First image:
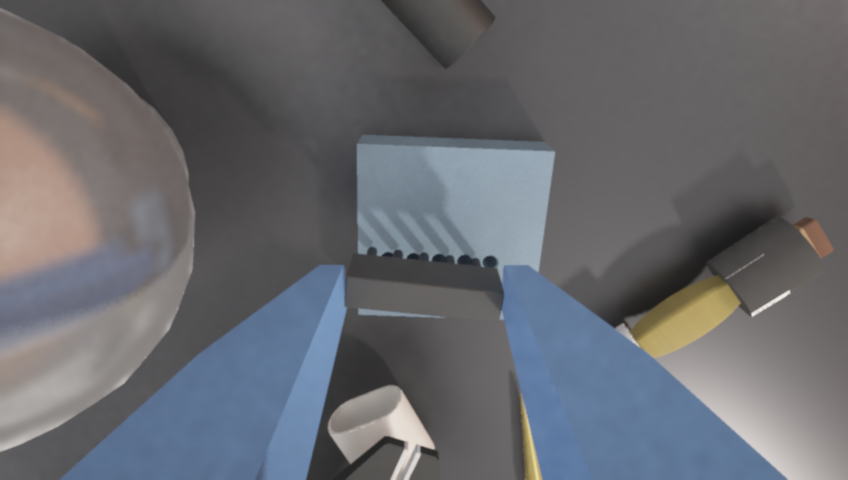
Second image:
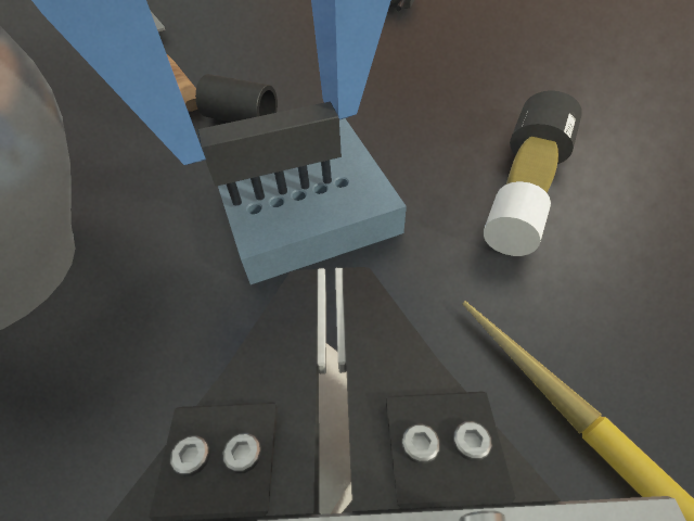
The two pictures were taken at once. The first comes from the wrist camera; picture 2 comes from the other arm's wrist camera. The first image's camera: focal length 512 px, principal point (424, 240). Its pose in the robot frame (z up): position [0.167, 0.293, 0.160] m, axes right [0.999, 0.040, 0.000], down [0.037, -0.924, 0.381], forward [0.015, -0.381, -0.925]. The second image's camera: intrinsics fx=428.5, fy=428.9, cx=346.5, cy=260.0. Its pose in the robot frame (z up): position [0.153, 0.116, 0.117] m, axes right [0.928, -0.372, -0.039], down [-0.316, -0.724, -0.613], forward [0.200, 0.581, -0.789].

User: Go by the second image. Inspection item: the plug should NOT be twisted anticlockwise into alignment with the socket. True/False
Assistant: False
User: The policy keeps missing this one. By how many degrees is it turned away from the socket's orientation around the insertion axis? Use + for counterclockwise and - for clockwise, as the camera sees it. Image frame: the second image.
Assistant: -4°
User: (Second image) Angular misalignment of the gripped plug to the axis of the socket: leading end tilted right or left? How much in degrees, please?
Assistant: 0°
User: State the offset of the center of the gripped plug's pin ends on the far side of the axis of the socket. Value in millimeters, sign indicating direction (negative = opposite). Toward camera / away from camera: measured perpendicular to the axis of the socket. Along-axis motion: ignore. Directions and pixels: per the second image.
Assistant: 1.2
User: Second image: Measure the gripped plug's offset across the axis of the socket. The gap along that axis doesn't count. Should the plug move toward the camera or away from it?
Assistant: toward
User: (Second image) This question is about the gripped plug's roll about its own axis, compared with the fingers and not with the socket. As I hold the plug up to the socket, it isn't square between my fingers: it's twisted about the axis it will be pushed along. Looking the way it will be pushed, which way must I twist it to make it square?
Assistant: Counterclockwise
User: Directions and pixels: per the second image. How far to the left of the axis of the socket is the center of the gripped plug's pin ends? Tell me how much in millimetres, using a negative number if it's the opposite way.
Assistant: 5.1
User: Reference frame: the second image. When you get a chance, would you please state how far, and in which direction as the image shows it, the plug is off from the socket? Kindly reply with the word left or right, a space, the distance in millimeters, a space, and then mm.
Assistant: left 5.1 mm
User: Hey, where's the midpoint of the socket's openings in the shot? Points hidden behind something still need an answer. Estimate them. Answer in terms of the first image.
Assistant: (439, 261)
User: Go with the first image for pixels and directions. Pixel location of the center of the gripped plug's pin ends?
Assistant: (423, 256)
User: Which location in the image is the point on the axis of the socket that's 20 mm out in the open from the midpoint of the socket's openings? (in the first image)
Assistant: (440, 291)
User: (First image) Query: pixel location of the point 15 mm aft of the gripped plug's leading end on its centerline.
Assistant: (423, 278)
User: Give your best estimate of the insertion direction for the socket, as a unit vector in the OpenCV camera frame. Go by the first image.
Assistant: [0.00, -0.38, 0.92]
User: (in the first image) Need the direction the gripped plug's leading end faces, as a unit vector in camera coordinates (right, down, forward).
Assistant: [0.00, -0.38, 0.92]
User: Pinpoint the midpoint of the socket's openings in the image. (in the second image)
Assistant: (298, 194)
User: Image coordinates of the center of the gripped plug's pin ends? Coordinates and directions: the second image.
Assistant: (283, 191)
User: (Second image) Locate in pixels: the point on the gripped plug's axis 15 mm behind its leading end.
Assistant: (275, 156)
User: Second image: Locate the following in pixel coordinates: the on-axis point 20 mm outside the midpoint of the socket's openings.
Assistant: (290, 147)
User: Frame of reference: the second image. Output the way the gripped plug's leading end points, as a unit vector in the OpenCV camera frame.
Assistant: [0.04, 0.61, 0.79]
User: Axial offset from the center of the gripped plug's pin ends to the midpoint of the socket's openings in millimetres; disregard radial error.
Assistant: 1.6 mm
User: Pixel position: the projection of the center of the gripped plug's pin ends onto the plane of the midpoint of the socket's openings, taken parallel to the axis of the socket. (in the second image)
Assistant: (283, 195)
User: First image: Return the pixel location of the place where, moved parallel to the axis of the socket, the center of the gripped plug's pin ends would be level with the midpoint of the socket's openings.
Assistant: (423, 254)
